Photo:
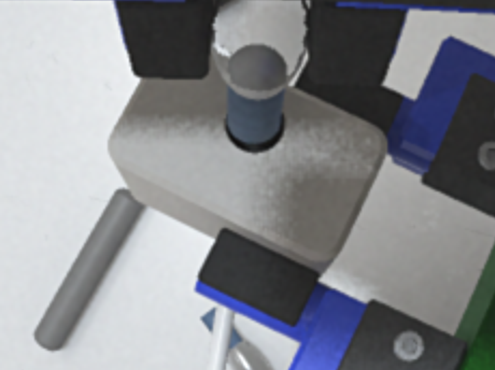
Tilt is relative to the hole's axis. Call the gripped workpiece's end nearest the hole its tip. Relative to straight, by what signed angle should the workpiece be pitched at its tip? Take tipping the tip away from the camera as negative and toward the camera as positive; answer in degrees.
-7°
